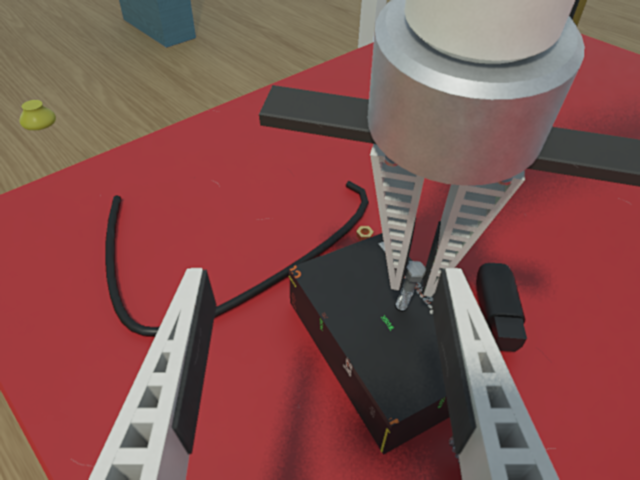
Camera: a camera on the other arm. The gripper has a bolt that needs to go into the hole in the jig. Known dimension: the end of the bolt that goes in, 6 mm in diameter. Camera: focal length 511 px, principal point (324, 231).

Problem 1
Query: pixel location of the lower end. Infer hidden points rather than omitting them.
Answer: (401, 305)

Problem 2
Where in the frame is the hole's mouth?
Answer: (401, 306)

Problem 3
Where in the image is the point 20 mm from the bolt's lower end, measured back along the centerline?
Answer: (410, 282)

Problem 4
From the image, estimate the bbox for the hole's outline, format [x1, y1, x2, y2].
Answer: [395, 301, 407, 311]

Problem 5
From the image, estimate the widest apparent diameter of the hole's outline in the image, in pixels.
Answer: 13

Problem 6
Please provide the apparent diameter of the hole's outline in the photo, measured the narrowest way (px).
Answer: 10

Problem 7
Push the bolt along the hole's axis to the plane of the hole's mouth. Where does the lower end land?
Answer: (401, 306)

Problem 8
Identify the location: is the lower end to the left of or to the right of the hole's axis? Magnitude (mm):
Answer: 0.0 mm

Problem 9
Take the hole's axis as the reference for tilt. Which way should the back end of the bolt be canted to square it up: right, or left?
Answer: It should be canted left.

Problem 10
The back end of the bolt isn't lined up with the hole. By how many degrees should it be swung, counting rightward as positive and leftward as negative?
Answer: -5°
